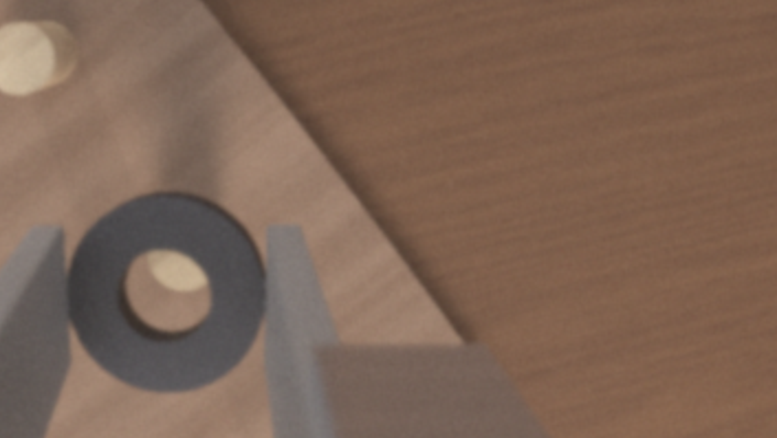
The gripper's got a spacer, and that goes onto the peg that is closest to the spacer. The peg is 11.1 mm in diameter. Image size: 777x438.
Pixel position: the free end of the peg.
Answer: (183, 256)
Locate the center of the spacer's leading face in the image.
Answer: (170, 287)
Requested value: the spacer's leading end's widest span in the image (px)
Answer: 192 px
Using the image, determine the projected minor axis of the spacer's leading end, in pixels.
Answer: 184 px
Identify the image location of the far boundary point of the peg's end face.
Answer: (175, 289)
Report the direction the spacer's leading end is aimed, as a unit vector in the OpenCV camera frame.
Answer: [0.11, -0.24, 0.96]
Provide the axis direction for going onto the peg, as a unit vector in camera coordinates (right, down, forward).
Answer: [0.03, -0.32, 0.95]
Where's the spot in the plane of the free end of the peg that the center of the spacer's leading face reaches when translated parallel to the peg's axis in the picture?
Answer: (177, 263)
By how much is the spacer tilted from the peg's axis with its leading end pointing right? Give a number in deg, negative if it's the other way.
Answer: 6
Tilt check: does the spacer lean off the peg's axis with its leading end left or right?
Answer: Right
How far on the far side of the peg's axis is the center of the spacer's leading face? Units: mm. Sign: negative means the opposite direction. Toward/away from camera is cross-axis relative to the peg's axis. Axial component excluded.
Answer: 1.4
